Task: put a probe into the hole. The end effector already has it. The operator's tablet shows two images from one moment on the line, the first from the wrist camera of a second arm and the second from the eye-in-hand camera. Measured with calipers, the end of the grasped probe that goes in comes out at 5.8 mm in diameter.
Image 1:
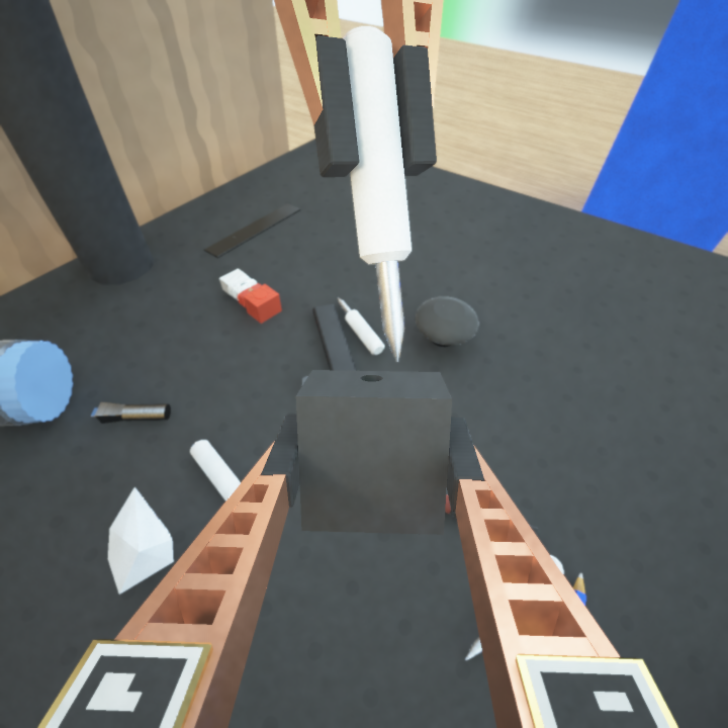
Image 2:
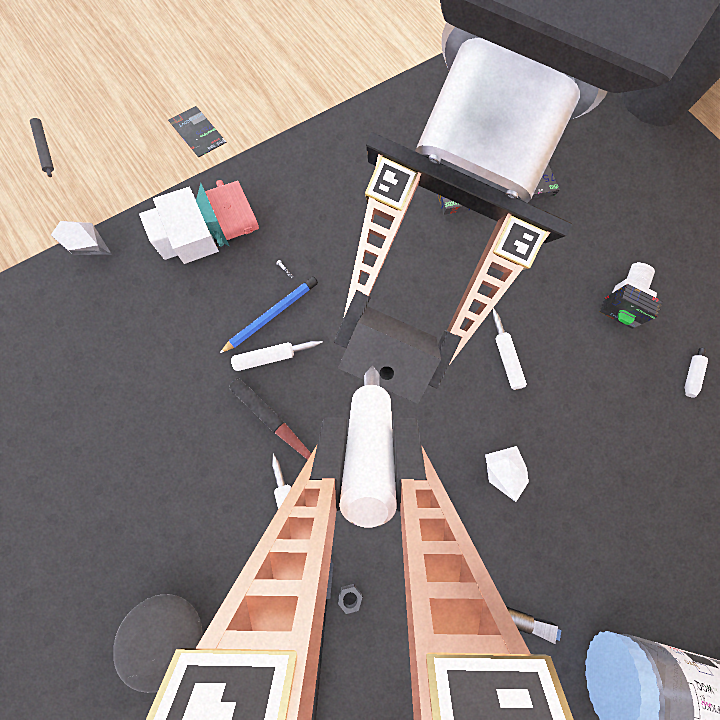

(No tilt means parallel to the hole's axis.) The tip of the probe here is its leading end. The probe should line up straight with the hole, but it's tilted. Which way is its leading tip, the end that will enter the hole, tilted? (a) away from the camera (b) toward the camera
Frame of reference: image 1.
b
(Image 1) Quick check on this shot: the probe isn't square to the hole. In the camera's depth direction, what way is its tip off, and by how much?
Toward the camera, 5°
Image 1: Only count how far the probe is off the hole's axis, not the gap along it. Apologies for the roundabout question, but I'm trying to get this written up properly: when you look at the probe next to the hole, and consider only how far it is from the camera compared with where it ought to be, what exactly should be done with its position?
Move it farther from the camera
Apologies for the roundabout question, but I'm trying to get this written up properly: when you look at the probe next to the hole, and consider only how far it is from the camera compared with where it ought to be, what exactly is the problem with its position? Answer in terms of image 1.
It's too close to the camera
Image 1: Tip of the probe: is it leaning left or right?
Right.
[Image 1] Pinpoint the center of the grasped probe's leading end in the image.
(397, 361)
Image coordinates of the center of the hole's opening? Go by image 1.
(371, 378)
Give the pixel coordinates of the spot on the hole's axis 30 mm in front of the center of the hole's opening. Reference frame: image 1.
(372, 267)
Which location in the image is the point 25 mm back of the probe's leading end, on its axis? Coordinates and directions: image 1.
(387, 266)
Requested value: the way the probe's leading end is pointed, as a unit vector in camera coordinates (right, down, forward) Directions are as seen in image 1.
[0.12, 0.98, 0.17]
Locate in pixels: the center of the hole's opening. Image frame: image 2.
(386, 373)
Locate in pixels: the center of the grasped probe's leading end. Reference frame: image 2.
(372, 366)
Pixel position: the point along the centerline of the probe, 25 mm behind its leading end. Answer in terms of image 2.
(371, 397)
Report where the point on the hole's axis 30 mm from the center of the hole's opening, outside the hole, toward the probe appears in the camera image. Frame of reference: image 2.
(381, 401)
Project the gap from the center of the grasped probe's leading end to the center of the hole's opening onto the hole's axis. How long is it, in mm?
5 mm
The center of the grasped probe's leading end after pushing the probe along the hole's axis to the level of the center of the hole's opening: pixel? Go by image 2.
(373, 362)
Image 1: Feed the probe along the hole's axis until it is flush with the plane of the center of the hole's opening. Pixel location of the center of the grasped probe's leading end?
(396, 380)
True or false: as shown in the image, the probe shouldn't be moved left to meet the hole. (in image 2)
True
